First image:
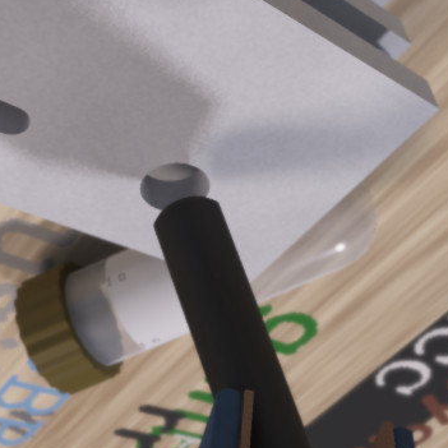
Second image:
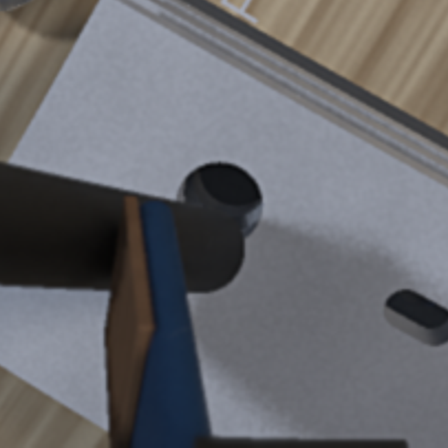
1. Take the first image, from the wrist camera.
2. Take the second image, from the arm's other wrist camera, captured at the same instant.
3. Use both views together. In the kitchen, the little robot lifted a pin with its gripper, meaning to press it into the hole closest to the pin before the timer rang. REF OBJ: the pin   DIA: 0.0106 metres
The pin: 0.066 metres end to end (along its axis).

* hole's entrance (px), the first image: (175, 188)
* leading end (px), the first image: (184, 209)
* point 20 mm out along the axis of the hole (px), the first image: (186, 284)
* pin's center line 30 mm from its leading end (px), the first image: (250, 392)
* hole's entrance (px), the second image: (219, 204)
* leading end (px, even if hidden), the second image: (207, 250)
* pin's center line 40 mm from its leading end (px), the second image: (52, 231)
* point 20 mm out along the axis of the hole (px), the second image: (200, 242)
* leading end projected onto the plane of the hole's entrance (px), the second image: (215, 234)
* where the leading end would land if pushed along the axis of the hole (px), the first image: (179, 170)
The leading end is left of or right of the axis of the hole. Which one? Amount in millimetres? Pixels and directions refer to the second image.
left, 0.4 mm
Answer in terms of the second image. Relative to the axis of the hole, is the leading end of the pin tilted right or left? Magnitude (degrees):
right, 15°
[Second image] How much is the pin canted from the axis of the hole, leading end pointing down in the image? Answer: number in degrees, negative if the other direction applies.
+16
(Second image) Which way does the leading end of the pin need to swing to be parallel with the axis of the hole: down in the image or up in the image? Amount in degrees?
up, 16°
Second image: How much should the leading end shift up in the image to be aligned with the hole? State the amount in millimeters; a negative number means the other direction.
+4.0
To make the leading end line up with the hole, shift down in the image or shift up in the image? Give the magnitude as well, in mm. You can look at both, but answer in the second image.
up, 4.0 mm
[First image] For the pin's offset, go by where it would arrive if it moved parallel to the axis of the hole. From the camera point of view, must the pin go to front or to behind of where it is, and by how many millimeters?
To behind, 3.9 mm
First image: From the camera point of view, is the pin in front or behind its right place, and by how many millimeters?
In front, 3.9 mm
